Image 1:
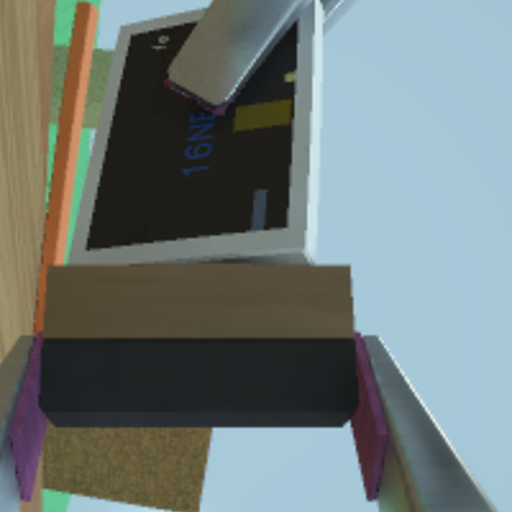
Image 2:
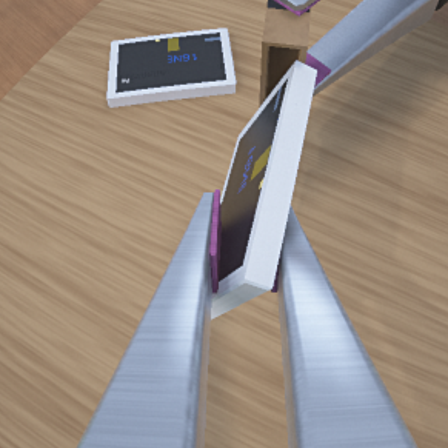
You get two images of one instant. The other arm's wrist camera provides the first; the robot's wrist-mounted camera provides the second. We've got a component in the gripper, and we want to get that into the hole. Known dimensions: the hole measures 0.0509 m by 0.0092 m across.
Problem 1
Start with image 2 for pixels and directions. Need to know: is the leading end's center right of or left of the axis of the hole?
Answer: left
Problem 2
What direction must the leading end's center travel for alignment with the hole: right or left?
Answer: right
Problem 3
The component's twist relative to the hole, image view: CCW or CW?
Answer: CW
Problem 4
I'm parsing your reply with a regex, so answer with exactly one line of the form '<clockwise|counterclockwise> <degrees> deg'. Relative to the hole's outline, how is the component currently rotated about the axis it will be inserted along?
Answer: clockwise 20.9 deg
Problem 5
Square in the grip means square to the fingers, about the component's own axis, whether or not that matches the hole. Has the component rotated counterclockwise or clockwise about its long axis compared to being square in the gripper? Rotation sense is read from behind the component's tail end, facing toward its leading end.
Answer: clockwise
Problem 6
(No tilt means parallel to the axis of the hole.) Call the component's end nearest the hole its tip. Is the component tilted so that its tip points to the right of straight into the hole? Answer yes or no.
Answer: yes
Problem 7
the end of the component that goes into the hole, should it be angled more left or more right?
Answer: left
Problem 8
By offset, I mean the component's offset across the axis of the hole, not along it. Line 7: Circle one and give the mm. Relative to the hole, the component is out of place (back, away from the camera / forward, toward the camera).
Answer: Back, away from the camera, 2.6 mm
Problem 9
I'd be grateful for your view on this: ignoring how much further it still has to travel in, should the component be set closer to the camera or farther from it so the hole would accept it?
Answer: closer
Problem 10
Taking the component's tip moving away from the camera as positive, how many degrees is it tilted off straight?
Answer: 6.0°
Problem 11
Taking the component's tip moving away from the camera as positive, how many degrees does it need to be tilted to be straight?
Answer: -6.0°
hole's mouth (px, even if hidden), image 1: (198, 278)
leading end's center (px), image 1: (185, 271)
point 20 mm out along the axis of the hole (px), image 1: (198, 186)
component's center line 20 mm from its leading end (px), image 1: (196, 186)
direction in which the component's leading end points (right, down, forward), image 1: [-0.10, 0.91, -0.41]
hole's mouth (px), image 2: (279, 95)
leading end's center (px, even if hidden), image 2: (274, 104)
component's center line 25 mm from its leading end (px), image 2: (259, 164)
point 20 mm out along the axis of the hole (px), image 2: (274, 147)
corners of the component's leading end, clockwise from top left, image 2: (297, 60), (314, 69), (255, 140), (241, 134)
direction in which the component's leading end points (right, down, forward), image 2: [0.22, -0.87, 0.44]
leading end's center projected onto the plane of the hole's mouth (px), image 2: (274, 99)
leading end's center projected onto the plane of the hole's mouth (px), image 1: (185, 282)
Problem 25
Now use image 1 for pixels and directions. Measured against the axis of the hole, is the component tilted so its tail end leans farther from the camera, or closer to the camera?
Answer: farther
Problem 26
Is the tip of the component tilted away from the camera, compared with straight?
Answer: No
